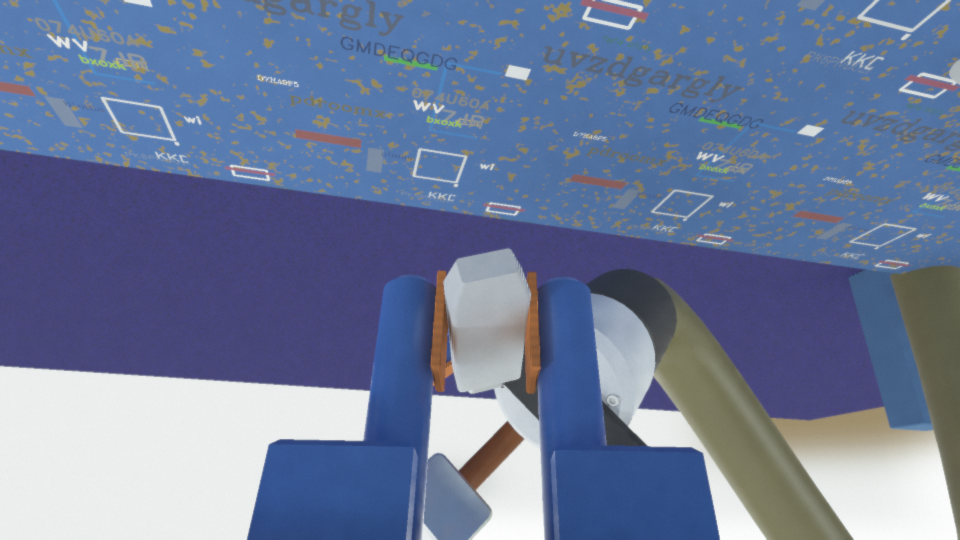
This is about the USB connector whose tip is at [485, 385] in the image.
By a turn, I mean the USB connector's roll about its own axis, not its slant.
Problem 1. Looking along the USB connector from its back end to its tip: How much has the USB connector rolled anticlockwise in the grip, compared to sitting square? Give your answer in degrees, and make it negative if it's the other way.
15
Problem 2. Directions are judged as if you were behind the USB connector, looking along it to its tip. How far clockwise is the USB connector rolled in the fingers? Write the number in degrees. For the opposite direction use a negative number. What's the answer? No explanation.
-15
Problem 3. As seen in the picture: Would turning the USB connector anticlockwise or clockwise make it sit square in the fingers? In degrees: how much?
15° clockwise
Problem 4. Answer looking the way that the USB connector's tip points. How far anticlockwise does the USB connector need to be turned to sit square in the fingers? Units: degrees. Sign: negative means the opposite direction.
-15
